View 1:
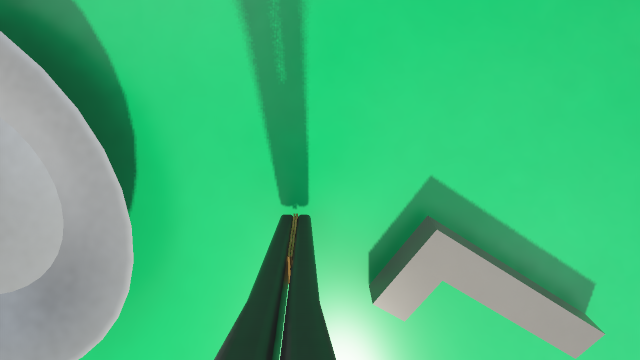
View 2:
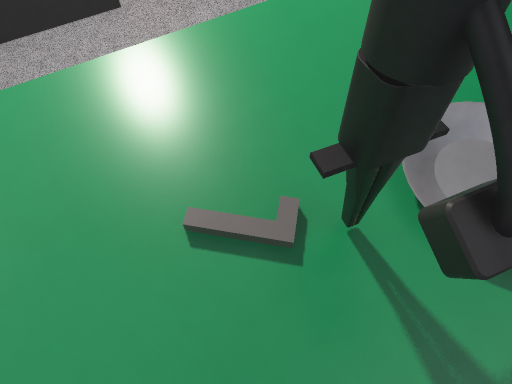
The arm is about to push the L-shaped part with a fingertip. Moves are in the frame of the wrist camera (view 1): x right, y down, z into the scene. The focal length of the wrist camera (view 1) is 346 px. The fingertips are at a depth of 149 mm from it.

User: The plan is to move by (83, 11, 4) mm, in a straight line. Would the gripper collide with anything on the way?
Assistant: Yes.

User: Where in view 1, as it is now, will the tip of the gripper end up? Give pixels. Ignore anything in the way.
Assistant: (484, 250)

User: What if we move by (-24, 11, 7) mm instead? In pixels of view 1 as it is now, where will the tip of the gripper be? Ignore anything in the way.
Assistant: (244, 248)
